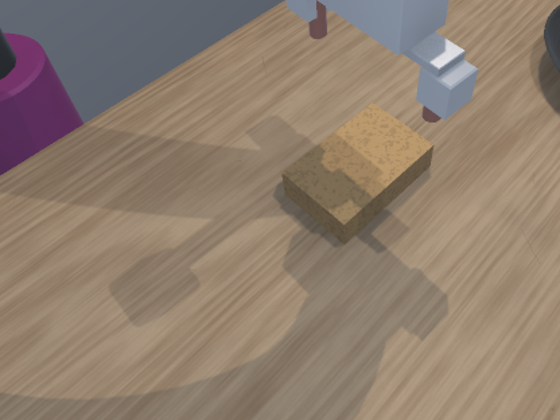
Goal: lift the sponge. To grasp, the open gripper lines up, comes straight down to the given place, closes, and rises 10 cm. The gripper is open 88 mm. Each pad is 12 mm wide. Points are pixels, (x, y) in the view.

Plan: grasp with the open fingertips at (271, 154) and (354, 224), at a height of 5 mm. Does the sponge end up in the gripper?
No.
